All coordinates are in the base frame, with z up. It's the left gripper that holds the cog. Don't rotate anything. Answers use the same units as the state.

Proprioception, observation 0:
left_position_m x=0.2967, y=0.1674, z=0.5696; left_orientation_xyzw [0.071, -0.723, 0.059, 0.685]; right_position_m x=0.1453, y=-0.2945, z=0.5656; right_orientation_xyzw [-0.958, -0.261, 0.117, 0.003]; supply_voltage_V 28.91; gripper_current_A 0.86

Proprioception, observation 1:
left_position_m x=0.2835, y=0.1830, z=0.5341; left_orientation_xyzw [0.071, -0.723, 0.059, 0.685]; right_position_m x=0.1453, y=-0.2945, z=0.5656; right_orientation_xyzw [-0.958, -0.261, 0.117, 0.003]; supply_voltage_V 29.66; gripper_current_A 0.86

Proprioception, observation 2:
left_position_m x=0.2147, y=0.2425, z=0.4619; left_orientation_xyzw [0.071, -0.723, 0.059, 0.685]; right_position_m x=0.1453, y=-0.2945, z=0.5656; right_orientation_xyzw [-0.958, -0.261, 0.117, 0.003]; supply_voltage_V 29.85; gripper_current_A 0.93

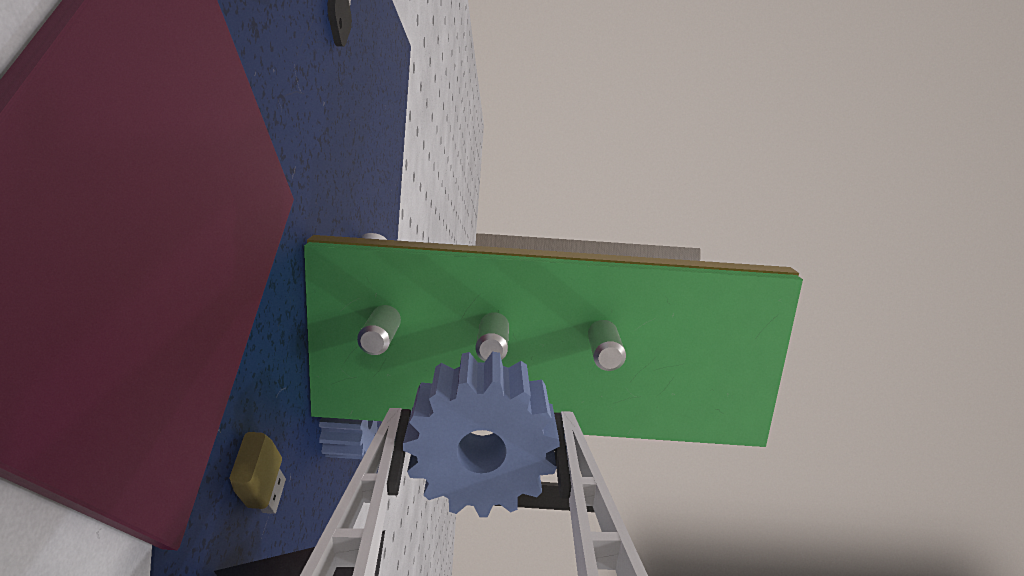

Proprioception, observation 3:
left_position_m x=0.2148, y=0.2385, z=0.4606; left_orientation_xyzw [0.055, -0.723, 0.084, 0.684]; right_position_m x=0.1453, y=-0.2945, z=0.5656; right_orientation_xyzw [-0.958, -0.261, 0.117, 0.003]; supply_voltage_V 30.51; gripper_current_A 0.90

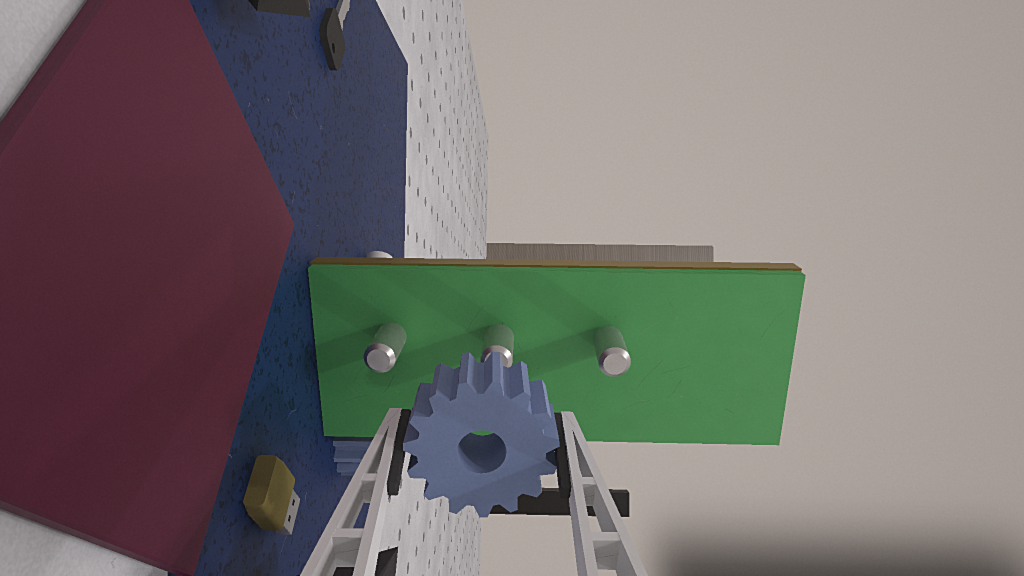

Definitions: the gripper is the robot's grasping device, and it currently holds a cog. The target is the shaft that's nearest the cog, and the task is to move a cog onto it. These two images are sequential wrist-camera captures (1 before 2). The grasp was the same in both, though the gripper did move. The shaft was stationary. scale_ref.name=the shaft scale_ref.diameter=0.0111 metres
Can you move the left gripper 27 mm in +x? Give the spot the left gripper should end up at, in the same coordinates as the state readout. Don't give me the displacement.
x=0.2418, y=0.2385, z=0.4606
